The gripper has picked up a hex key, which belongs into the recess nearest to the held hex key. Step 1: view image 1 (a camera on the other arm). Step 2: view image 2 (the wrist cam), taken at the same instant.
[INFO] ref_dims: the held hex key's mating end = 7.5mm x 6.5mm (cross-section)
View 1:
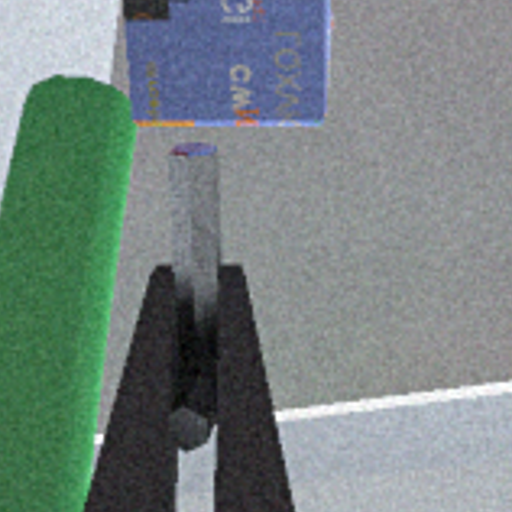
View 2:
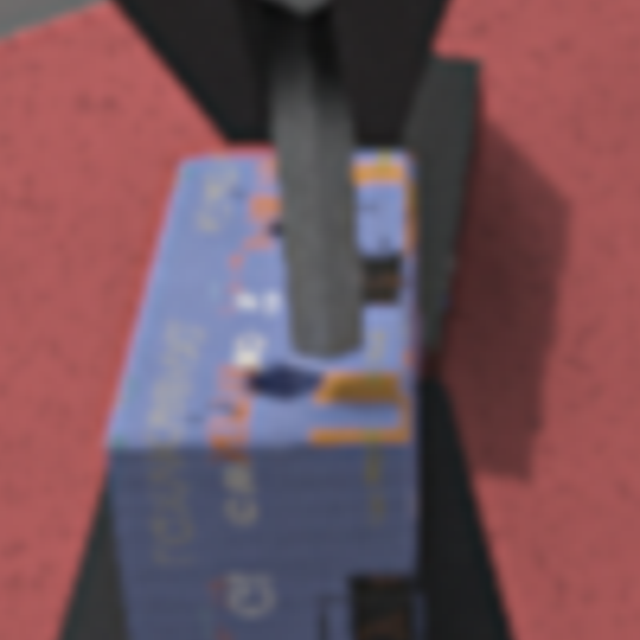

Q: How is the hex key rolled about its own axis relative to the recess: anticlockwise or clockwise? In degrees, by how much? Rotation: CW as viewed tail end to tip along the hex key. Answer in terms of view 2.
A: Unclear from this view: somewhere between 21° clockwise and 14° anticlockwise. A closer look or another angle would help.
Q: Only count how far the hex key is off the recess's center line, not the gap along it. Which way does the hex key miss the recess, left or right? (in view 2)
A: right
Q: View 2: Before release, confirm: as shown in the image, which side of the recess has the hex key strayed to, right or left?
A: Right
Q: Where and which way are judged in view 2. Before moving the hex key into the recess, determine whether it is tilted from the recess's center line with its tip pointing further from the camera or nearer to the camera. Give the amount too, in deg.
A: 3° further
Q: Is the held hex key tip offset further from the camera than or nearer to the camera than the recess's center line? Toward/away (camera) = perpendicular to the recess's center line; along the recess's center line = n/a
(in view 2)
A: Nearer
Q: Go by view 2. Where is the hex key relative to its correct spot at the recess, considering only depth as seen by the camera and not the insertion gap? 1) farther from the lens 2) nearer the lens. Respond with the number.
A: 2
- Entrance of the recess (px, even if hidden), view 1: (223, 107)
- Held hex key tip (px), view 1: (192, 147)
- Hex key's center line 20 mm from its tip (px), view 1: (198, 277)
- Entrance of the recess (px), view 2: (285, 378)
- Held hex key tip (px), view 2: (327, 344)
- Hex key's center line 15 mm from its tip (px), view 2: (316, 184)
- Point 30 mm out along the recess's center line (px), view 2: (260, 48)
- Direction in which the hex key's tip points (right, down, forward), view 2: [0.02, 0.78, 0.62]
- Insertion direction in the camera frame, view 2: [0.02, 0.82, 0.57]
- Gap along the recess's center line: 5 mm
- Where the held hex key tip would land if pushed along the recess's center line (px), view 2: (330, 395)
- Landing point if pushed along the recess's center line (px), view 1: (191, 113)
